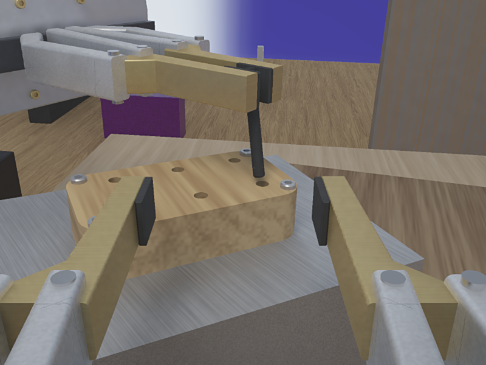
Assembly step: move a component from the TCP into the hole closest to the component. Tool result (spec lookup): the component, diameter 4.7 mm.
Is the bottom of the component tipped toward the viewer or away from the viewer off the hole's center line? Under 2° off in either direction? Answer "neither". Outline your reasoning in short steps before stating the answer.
If it were straight, the component would be seen about 66° from end-on
It's seen about 82° from end-on
Its top leans 82 - 66 = 16° away from the viewer, so its bottom points toward the viewer
=> toward
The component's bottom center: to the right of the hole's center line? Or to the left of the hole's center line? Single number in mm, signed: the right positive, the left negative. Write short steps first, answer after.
Bottom at [259, 177], hole at [262, 183]
Gap along the axis ≈ 2.7 mm
Pushed straight in, it lands at [258, 183]
Its miss has a component of 3.4 px to the left
Scale that way ≈ 2.53 px/mm
Offset = 3.4 / 2.53 = 1.3 mm
=> -1.3
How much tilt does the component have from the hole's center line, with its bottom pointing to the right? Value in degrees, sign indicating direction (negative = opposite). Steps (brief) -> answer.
Bottom at [259, 177]
30 mm back along its center line: [252, 100]
If it were straight, that would be at [262, 102]
The difference has a component of 10.6 px to the left
At about 2.66 px/mm, that's 10.6 / 2.66 = 4.0 mm
Its top leans asin(4.0 / 30) = 8° that way, so its bottom points to the right
=> 8
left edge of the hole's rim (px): [255, 183]
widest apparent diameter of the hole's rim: 13 px
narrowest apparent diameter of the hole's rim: 6 px
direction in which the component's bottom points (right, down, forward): [0.10, 0.98, 0.15]
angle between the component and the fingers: 75°
